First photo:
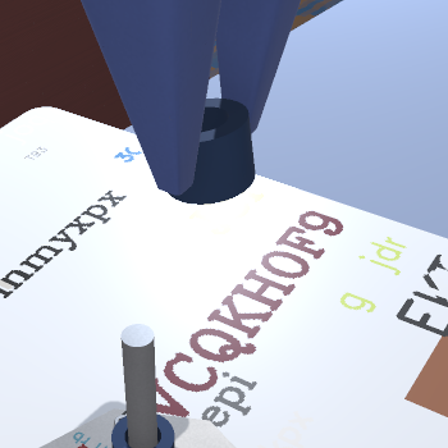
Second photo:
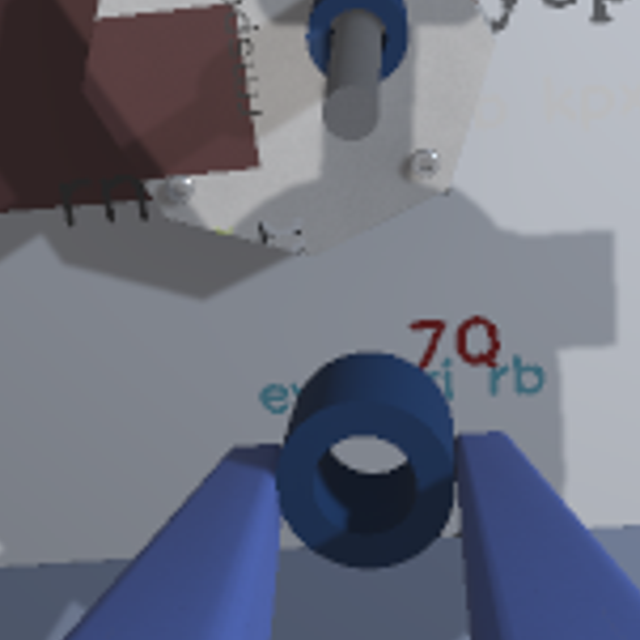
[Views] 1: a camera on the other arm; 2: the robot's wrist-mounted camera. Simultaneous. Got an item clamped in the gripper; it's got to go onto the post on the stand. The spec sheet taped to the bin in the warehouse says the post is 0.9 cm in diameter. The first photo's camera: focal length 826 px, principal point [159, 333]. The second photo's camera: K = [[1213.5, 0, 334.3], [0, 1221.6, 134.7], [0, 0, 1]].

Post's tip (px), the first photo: [137, 335]
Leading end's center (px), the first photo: [210, 180]
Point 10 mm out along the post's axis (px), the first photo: [136, 307]
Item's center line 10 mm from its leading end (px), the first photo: [204, 138]
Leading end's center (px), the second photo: [372, 428]
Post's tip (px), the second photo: [350, 113]
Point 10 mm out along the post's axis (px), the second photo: [348, 136]
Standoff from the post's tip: 55.3 mm
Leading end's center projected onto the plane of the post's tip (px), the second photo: [376, 231]
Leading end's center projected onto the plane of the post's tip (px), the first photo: [205, 359]

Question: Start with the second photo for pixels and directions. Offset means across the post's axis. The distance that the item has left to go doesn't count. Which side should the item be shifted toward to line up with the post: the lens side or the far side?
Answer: the lens side

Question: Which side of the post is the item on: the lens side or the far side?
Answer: the far side

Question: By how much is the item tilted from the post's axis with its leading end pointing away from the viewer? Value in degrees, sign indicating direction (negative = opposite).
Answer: 9

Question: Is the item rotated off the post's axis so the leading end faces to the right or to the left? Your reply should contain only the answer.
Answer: Right

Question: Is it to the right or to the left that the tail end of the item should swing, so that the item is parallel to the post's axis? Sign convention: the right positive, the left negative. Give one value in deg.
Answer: 3

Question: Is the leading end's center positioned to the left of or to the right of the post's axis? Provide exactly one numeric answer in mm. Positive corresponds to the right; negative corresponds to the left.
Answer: 5.0

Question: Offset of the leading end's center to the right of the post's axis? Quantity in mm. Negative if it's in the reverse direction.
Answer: 5.0
